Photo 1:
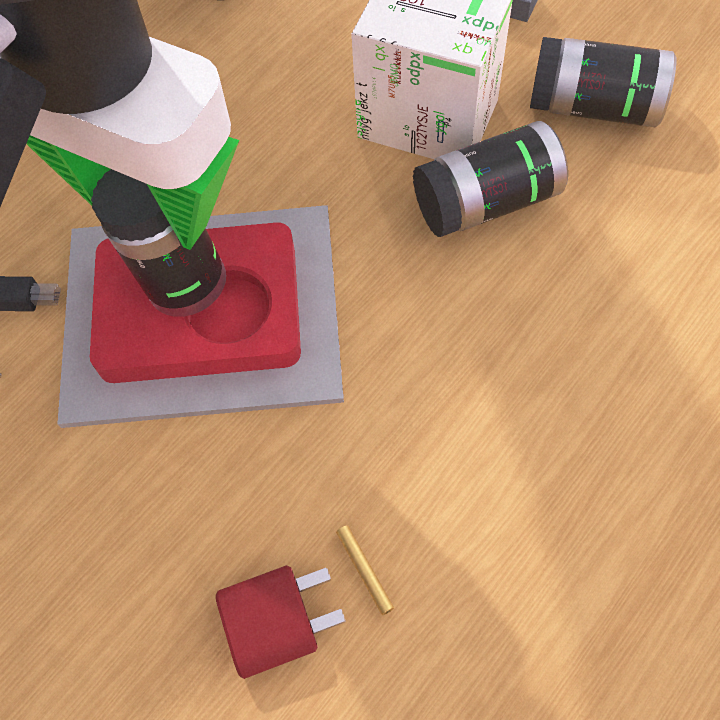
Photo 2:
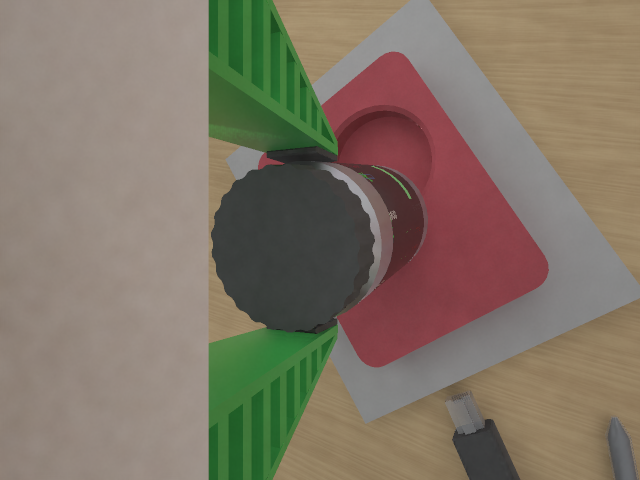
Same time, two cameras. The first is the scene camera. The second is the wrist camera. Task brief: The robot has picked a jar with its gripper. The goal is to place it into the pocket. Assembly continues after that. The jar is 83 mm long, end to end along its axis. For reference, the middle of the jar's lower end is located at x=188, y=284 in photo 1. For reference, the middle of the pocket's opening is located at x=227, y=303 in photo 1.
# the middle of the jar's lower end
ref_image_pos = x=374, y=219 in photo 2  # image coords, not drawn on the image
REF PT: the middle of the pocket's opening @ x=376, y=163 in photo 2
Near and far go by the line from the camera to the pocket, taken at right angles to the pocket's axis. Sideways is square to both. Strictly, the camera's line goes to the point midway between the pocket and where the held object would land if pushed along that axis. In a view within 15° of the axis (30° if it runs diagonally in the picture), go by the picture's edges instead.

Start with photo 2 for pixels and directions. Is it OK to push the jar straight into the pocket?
No. Swing the jar's tail end 7° toward the top of the picture and 3° further from the camera, pivoting on its leading end. Move the jar 23.6 mm toward the top of the picture and 9.4 mm further from the camera. Then slide it straight in.
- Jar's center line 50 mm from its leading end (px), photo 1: x=157, y=231
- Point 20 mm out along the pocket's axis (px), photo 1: x=221, y=285
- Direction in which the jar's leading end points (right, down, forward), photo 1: [0.17, 0.49, 0.86]
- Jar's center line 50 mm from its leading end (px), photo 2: x=329, y=234
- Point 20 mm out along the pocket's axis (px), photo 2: x=361, y=155
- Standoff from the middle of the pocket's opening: 4.1 mm
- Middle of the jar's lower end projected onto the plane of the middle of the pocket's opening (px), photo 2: x=377, y=220
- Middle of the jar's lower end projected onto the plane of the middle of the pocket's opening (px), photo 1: x=189, y=287
